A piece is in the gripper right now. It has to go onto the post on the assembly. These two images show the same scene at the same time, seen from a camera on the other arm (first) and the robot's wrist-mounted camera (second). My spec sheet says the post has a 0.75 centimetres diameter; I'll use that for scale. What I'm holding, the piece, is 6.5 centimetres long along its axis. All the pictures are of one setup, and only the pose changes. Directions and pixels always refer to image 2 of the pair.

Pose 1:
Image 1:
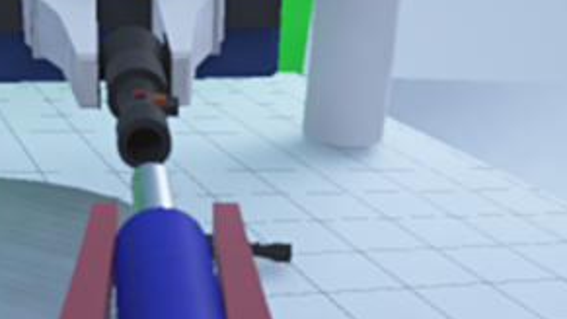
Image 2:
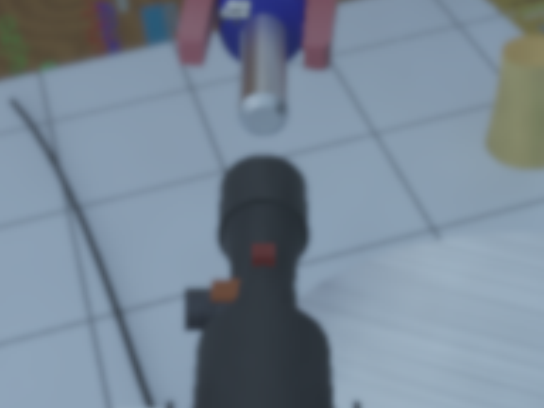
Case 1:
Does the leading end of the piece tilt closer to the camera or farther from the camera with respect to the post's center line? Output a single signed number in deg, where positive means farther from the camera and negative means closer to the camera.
0
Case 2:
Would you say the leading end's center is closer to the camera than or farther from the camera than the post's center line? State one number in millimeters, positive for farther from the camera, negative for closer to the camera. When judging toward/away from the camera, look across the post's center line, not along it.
0.0
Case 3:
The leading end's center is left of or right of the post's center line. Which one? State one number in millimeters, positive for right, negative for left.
0.0
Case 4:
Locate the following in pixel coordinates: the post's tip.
(263, 119)

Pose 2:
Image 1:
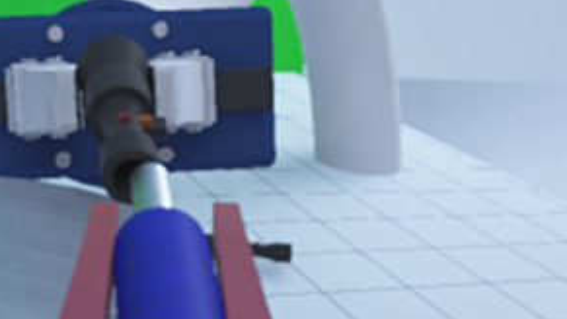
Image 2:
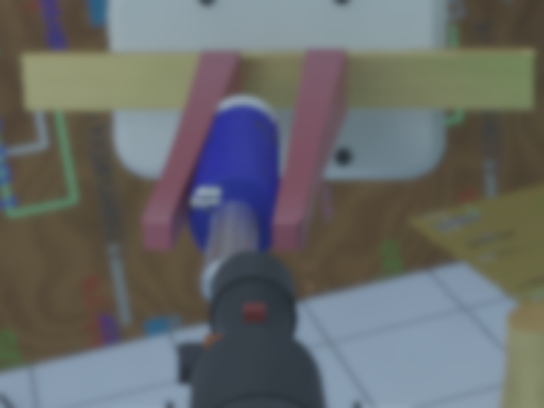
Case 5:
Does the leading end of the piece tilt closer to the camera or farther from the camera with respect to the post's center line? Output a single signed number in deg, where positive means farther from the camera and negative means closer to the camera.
2
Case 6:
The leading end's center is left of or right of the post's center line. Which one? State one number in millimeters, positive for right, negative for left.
3.3
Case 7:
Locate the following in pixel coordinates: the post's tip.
(228, 287)

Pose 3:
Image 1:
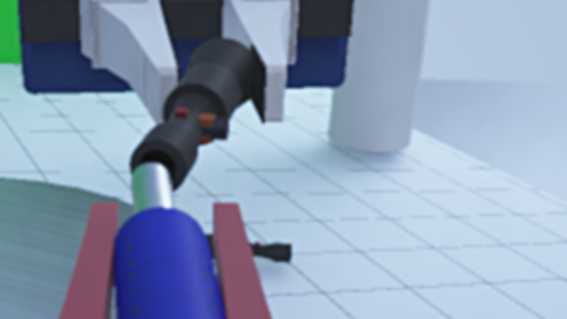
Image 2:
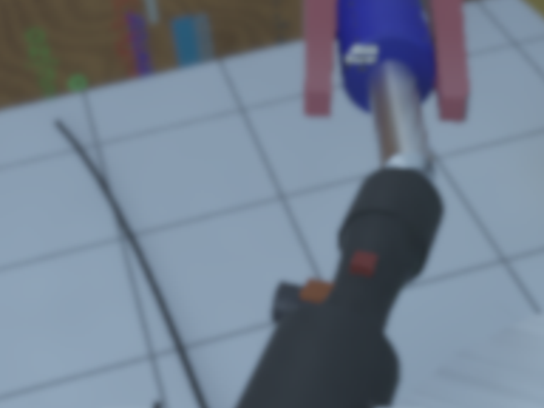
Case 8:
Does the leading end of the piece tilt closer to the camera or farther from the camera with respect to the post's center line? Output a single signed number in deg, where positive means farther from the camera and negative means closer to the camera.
5
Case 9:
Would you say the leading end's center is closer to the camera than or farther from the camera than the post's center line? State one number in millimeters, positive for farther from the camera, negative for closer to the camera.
-0.4
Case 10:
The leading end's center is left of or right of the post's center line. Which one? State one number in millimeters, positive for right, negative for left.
-1.7
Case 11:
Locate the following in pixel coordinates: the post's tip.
(410, 181)

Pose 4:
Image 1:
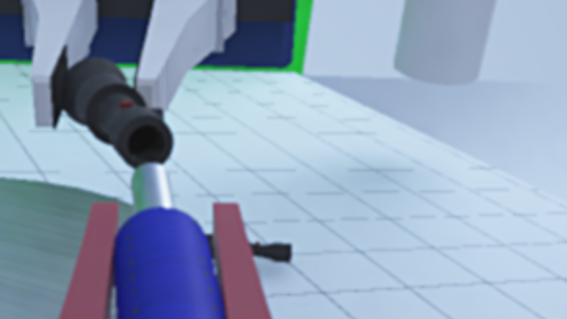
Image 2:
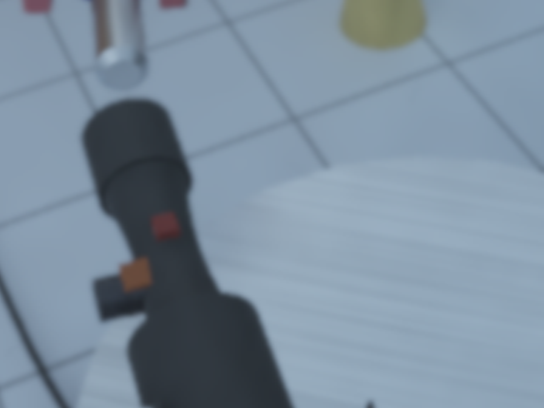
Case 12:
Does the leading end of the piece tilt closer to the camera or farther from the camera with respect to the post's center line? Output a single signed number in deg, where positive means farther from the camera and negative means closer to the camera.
-8
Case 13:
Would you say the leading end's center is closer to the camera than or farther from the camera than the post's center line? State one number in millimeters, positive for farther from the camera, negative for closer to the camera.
-1.7
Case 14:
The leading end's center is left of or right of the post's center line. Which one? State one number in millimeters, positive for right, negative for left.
-0.2
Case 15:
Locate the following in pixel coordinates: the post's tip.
(122, 74)

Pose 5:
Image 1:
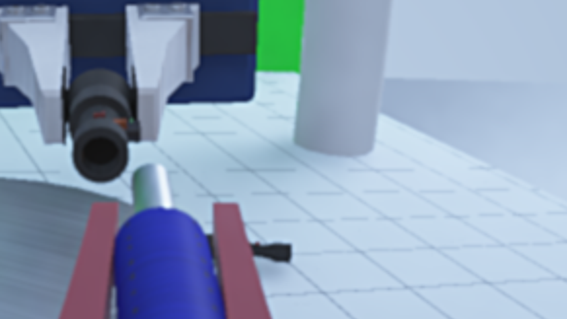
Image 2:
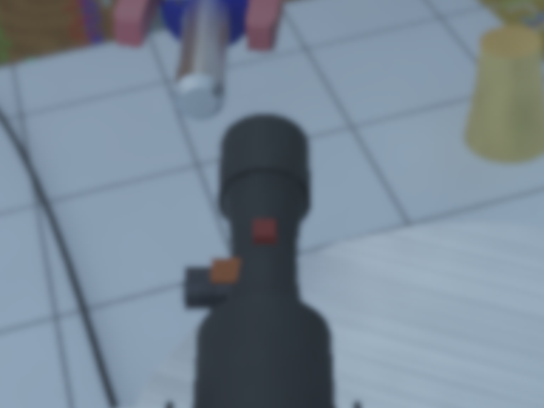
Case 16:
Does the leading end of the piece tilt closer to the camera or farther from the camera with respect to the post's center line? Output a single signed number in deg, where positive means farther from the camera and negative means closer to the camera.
-9
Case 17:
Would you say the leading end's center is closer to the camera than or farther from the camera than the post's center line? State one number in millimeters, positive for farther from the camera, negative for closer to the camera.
-0.8
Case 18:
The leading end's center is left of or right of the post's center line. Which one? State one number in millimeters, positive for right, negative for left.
9.2
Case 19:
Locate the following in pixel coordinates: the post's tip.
(198, 102)
